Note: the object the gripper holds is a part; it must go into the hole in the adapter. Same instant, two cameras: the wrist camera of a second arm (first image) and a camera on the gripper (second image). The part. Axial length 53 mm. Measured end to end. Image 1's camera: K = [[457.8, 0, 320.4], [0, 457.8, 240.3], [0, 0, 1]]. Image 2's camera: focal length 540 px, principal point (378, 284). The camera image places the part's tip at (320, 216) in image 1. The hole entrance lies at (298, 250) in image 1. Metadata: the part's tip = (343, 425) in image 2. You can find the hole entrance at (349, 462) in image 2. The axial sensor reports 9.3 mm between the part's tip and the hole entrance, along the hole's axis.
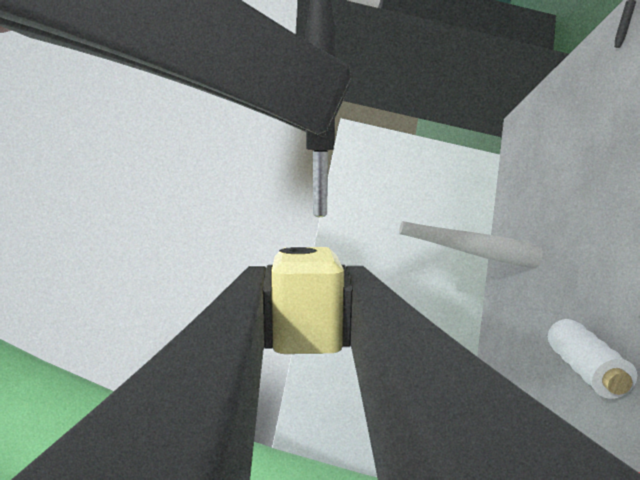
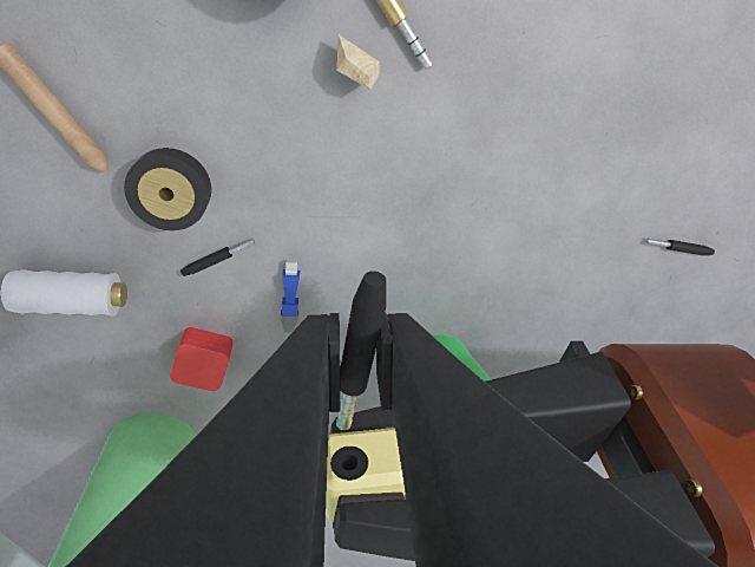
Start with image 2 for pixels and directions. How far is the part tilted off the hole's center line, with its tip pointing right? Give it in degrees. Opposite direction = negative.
-8
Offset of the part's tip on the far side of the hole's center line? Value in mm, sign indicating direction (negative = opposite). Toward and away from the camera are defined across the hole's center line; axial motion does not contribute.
6
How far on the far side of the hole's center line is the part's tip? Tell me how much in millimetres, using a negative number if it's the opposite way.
6
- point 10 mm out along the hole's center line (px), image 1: (298, 214)
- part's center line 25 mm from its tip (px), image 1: (320, 121)
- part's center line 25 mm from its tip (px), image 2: (356, 366)
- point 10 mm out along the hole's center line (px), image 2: (349, 442)
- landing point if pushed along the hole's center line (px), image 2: (343, 443)
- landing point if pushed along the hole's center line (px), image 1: (320, 249)
